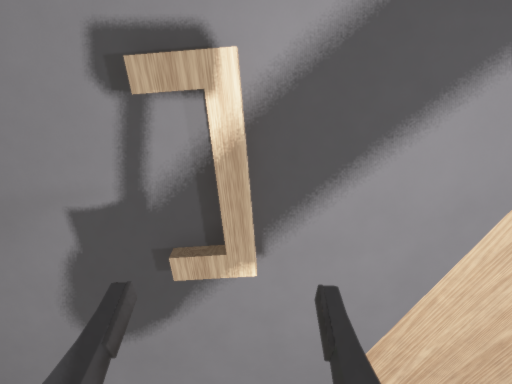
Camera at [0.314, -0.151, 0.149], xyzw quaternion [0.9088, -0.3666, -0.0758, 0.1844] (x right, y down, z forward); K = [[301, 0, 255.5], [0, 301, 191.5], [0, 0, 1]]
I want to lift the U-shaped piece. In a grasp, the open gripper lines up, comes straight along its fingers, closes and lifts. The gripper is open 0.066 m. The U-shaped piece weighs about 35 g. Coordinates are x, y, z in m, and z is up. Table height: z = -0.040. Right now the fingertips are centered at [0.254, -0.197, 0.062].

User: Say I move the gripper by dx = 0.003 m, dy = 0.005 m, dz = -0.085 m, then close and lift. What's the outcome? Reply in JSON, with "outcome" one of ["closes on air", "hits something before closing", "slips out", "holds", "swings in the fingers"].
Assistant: {"outcome": "closes on air"}

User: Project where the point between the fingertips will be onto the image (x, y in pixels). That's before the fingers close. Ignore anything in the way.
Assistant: [236, 187]

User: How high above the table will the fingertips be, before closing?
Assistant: 0.017 m

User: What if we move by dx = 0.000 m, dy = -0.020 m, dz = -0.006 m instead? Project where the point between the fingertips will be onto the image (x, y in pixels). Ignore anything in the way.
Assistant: [262, 308]

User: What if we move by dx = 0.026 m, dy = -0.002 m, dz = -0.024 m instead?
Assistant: [277, 219]
